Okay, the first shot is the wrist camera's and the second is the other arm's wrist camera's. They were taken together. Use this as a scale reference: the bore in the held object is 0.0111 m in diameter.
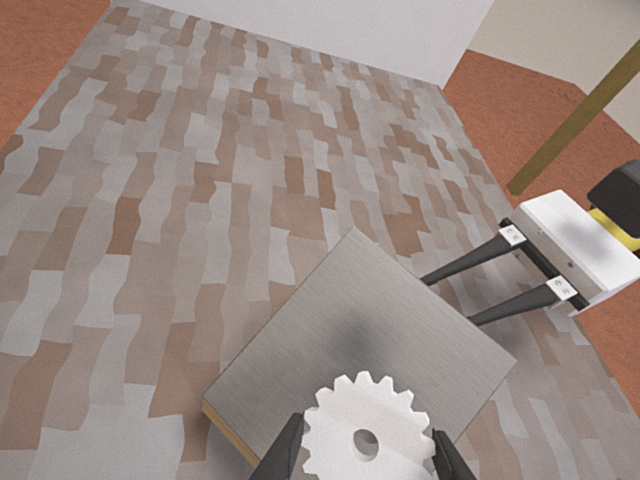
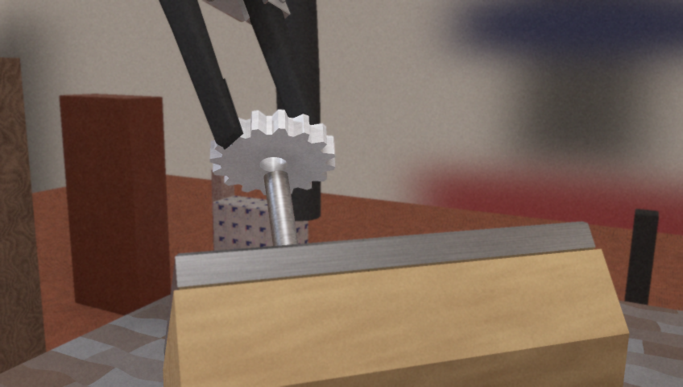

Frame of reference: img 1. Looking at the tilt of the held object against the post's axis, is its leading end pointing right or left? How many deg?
10 degrees right
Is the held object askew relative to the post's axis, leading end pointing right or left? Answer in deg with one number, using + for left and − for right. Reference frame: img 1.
-10
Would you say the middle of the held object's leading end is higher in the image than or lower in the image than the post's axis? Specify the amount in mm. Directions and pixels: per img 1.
1.7 mm lower
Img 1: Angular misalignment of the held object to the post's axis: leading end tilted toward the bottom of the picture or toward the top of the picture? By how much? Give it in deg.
1 degree down
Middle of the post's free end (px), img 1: [371, 430]
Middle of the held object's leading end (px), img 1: [367, 439]
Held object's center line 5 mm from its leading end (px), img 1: [365, 443]
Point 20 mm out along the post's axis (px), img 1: [374, 445]
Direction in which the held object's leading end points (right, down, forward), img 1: [0.27, 0.25, 0.93]
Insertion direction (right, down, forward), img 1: [0.10, 0.25, 0.96]
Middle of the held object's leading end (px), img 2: [273, 164]
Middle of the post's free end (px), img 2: [275, 175]
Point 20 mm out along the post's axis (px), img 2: [269, 130]
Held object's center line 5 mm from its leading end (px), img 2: [273, 154]
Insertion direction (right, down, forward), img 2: [0.17, 0.92, -0.35]
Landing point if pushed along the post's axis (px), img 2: [275, 178]
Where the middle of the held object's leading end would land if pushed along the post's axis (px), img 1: [366, 435]
